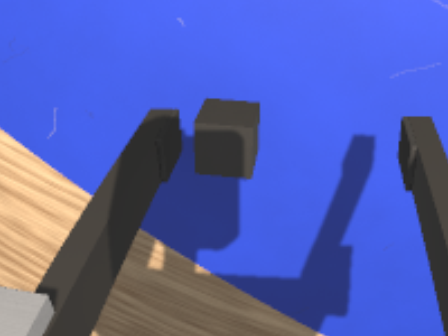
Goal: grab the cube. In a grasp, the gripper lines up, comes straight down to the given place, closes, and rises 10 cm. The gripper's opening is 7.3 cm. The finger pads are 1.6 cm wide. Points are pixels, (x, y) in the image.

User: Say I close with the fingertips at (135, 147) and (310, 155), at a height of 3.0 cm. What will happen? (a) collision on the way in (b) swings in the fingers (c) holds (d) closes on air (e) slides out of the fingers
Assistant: d
